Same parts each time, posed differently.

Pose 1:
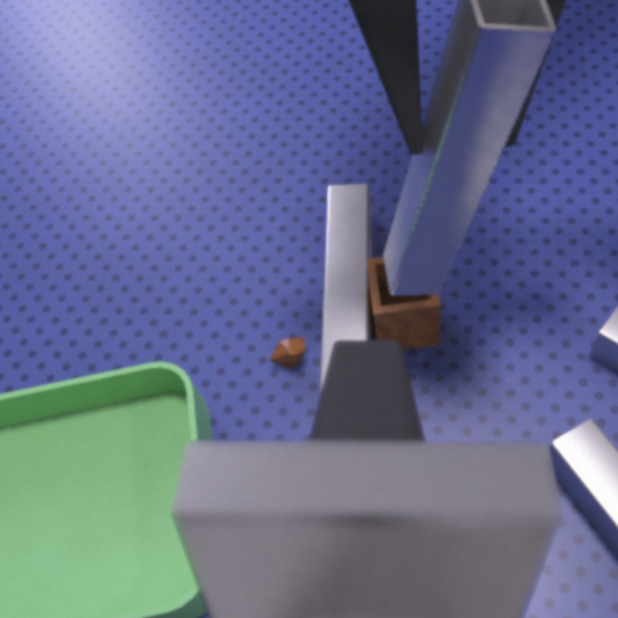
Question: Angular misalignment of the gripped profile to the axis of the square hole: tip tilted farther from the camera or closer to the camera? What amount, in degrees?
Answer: closer, 2°
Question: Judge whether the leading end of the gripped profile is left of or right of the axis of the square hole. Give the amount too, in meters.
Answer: right, 0.0037 m
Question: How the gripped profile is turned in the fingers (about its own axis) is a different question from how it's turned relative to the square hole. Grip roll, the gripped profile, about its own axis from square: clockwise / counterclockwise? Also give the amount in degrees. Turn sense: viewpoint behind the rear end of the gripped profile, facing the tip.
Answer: counterclockwise, 6°
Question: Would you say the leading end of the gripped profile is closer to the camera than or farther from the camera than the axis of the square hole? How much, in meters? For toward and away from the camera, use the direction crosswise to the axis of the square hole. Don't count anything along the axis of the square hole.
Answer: closer, 0.0067 m
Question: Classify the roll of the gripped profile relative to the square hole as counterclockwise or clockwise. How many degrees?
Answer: counterclockwise, 1°
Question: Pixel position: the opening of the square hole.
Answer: [402, 281]

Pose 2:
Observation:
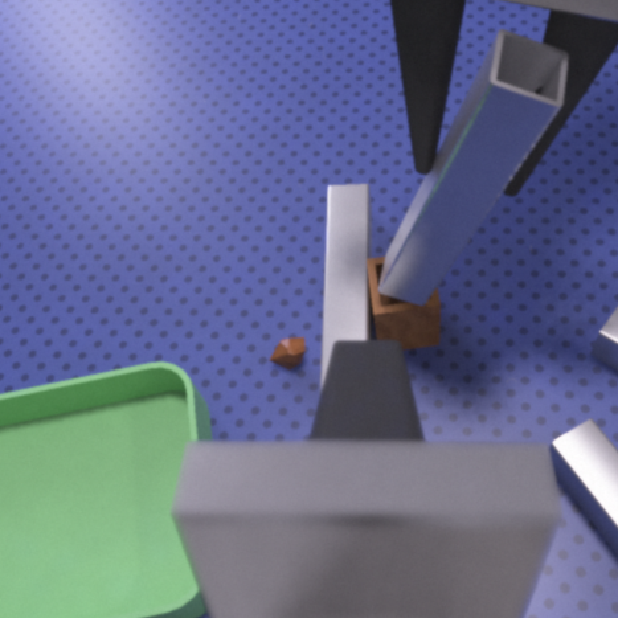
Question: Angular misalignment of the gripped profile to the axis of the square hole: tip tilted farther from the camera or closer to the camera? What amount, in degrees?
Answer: farther, 5°
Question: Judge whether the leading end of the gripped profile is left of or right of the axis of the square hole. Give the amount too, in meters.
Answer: right, 0.0013 m
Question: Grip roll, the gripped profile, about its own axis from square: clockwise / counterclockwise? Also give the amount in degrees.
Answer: counterclockwise, 11°
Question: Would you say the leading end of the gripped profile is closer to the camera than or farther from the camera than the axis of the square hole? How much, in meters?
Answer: closer, 0.0019 m
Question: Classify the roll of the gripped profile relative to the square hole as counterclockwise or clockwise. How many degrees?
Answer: clockwise, 18°
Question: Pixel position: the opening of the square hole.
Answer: [402, 281]

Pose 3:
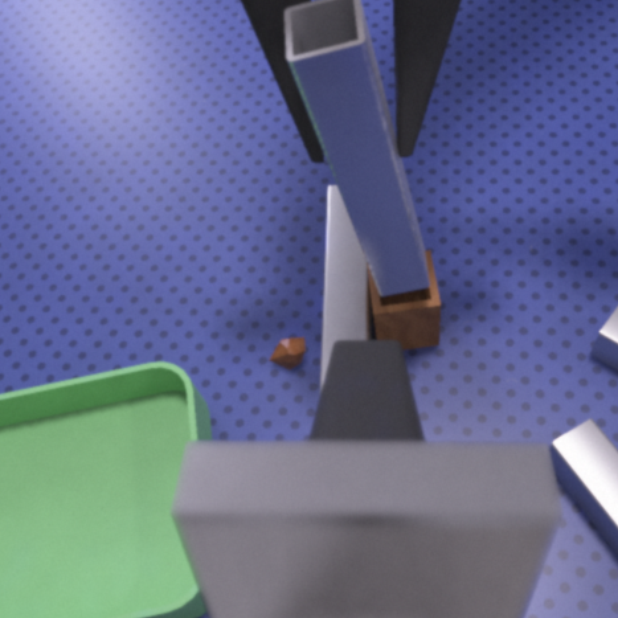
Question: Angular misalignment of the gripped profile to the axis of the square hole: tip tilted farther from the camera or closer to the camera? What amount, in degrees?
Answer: farther, 1°
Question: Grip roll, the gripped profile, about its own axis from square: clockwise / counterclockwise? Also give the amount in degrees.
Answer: 0°
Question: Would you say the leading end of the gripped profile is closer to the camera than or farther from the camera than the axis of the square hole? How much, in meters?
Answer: closer, 0.0031 m
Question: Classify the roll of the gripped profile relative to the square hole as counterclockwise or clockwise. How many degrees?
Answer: clockwise, 1°
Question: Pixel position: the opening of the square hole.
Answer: [402, 281]

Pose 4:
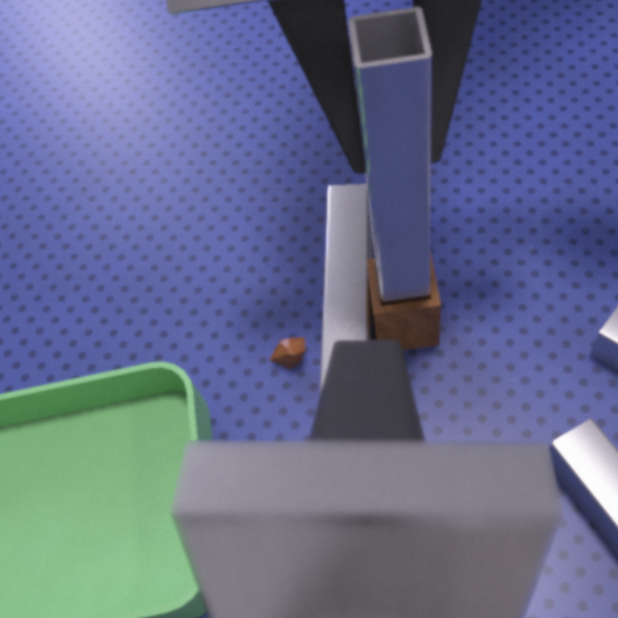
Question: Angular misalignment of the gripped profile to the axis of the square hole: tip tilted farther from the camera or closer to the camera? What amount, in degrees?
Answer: 0°
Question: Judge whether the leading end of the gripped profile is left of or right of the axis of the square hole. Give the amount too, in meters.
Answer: 0.0000 m
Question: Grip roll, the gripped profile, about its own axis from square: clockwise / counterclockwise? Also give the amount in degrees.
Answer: 0°
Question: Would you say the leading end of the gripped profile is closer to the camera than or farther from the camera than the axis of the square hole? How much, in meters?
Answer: 0.0000 m
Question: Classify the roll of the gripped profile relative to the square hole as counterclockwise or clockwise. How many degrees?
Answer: 0°
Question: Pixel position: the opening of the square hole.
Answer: [402, 281]

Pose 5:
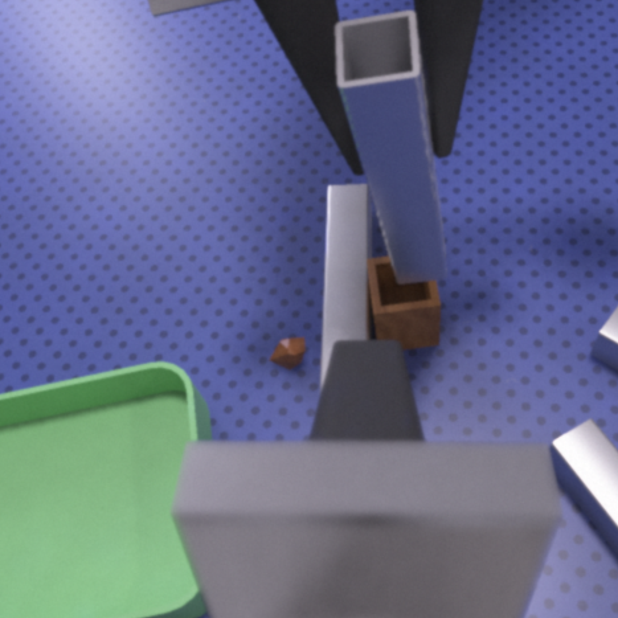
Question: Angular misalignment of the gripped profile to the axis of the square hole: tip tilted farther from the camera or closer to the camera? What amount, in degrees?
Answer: farther, 8°
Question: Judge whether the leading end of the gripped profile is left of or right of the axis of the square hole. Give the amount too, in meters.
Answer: right, 0.0075 m
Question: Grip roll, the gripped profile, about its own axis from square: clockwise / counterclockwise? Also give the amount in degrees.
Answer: clockwise, 10°
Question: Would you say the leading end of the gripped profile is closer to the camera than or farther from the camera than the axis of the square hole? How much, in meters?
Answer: farther, 0.0015 m
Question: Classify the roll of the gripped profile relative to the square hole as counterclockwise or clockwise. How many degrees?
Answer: clockwise, 5°
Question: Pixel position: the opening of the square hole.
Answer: [402, 281]

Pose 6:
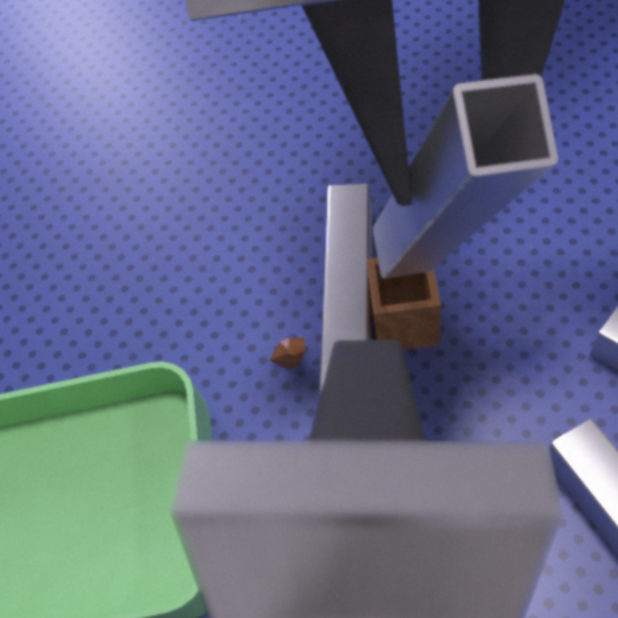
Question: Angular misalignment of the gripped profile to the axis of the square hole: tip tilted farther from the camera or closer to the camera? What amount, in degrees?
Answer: farther, 23°
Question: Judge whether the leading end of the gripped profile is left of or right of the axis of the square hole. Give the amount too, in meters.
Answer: right, 0.0008 m
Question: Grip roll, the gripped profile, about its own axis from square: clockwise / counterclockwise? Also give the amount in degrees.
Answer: counterclockwise, 3°
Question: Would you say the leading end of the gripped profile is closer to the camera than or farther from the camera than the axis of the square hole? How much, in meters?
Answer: closer, 0.0045 m
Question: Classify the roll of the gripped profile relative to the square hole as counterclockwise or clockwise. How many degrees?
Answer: counterclockwise, 5°
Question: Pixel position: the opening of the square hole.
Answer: [402, 281]

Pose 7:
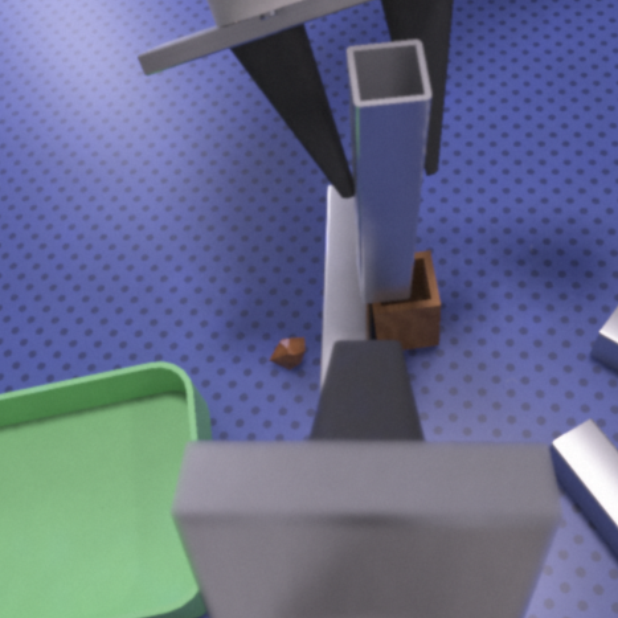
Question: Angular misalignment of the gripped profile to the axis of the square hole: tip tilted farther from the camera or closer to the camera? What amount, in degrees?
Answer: farther, 6°
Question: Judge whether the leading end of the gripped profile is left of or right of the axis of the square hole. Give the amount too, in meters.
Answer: left, 0.0079 m
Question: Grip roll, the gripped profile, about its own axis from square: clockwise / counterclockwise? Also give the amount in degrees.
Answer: clockwise, 1°
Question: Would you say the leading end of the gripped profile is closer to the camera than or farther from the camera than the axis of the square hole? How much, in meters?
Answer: farther, 0.0008 m
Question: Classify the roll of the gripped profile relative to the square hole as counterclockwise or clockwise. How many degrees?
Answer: 0°
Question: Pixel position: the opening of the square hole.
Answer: [402, 281]

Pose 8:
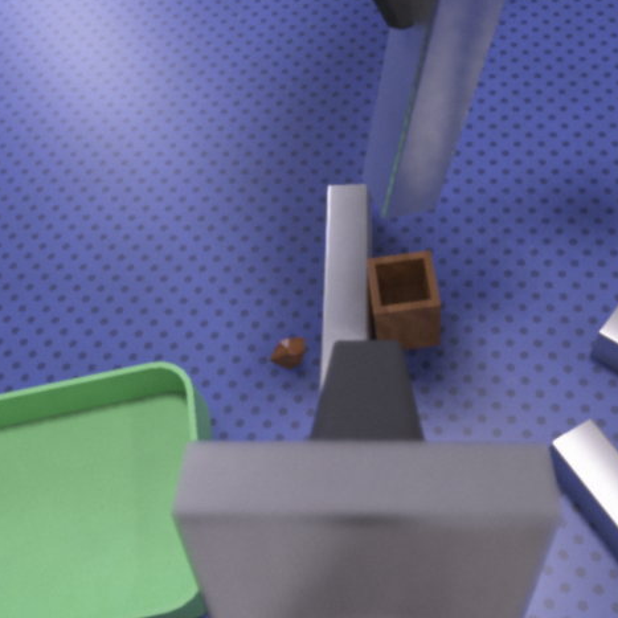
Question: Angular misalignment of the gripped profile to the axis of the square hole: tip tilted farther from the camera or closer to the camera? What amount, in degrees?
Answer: closer, 1°
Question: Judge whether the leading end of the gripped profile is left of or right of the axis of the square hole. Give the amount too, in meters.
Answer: right, 0.0005 m
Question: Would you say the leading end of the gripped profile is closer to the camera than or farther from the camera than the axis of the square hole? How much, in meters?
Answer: closer, 0.0033 m
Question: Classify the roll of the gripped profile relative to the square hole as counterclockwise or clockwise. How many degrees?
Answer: counterclockwise, 15°
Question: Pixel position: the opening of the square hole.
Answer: [402, 281]
